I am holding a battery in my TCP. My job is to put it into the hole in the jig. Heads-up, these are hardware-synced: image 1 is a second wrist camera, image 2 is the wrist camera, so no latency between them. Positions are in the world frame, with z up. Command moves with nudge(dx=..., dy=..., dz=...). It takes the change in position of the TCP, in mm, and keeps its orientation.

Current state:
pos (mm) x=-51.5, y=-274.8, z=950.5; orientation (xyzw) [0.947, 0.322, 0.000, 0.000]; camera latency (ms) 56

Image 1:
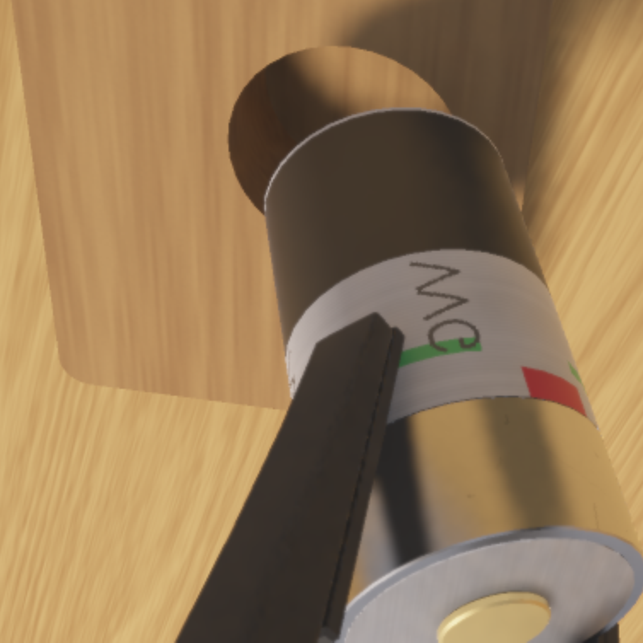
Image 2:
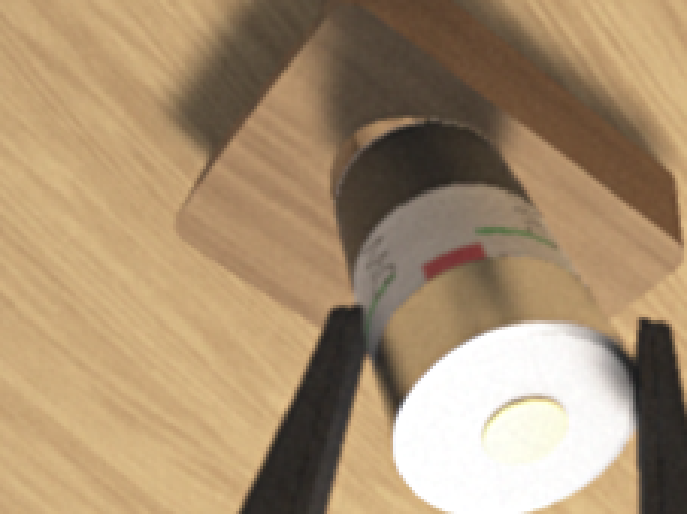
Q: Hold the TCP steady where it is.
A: nudge(dx=0.0, dy=0.0, dz=0.0)
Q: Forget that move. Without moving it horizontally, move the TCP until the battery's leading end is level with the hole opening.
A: nudge(dx=0.0, dy=0.0, dz=-11.7)
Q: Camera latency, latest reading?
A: 56 ms
